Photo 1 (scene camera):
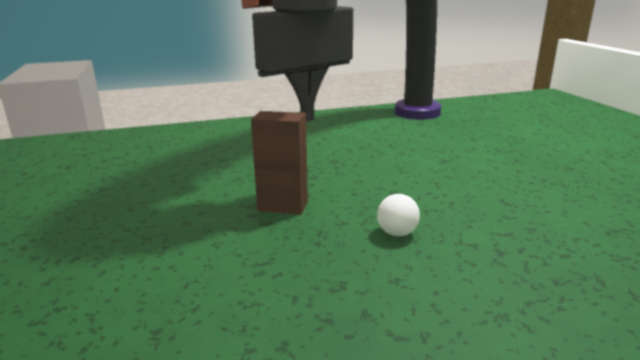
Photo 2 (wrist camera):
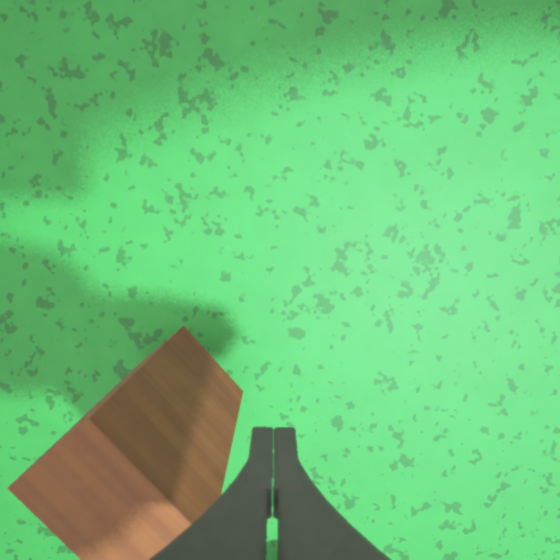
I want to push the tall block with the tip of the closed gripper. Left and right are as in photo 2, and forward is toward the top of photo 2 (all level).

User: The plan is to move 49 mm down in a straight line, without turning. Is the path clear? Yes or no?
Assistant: No
